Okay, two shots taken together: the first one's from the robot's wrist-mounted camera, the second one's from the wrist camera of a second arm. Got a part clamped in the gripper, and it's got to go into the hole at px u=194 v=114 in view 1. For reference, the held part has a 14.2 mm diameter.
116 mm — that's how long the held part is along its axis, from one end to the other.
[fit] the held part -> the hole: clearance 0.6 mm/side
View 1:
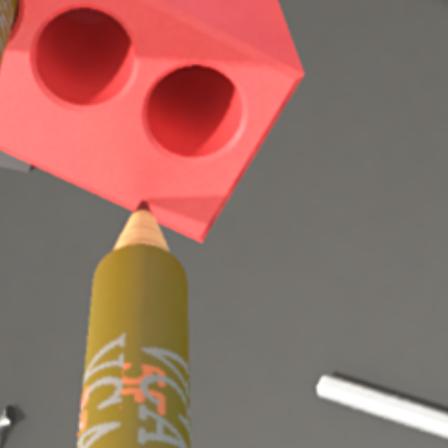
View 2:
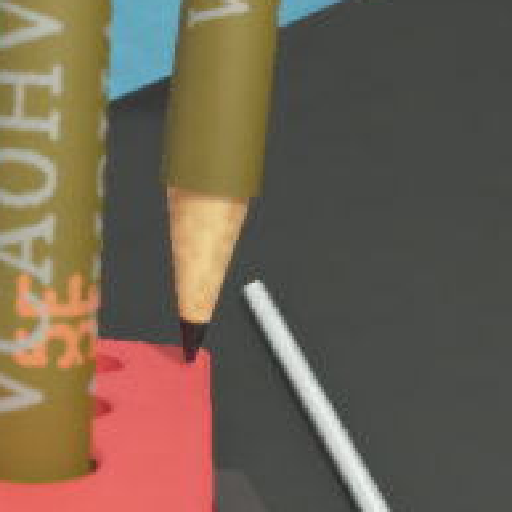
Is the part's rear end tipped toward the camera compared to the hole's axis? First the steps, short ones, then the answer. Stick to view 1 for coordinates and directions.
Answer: If it were straight, the part would be seen about 26° from end-on
It's seen about 30° from end-on
Its rear end leans 30 - 26 = 4° away from the camera, so its leading end points toward the camera
Answer: No

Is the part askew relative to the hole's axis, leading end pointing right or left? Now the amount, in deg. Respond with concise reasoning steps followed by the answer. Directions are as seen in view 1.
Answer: Leading end at (143, 203)
50 mm back along its center line: (136, 392)
If it were straight, that would be at (149, 373)
The difference has a component of 15.1 px left
At about 7.58 px/mm, that's 15.1 / 7.58 = 2.0 mm
Its rear end leans asin(2.0 / 50) = 2° that way, so its leading end points right
Answer: Right, 2°

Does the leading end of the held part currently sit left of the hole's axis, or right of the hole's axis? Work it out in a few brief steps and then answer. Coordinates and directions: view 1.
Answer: Leading end at (143, 203), hole at (194, 114)
Gap along the axis ≈ 1.1 mm
Pushed straight in, it lands at (143, 200)
Its miss has a component of 57.9 px left
Scale that way ≈ 6.15 px/mm
Offset = 57.9 / 6.15 = 9.4 mm
Answer: Left

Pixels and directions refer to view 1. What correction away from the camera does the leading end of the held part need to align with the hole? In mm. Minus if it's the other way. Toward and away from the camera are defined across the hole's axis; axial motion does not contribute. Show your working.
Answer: View 1: leading end at (143, 203), hole at (194, 114)
View 2: leading end at (189, 361), hole at (70, 357)
Let g be the gap along the axis, d the offset away from view 1's camera, and s the offset to the right in view 1
s ≈ -9.4 mm
In view 1 it looks 12.9 mm out along the axis: 0.37 g + 0.93 d + 0.06 s = 12.9
In view 2 it looks 0.4 mm out along the axis: 0.97 g + 0.11 d + 0.23 s = 0.4
Solving: g = 1.0 mm, d = 14.1 mm
Answer: -14.1
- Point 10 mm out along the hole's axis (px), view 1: (197, 139)
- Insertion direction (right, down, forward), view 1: [0.00, -0.60, 0.80]
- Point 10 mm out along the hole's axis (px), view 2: (73, 286)
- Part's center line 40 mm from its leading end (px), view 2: (221, 77)
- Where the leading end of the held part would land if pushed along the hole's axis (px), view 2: (189, 368)

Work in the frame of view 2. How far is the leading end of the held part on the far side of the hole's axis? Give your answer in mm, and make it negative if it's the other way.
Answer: -1.3

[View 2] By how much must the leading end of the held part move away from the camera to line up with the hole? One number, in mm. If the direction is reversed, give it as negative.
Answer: 1.3
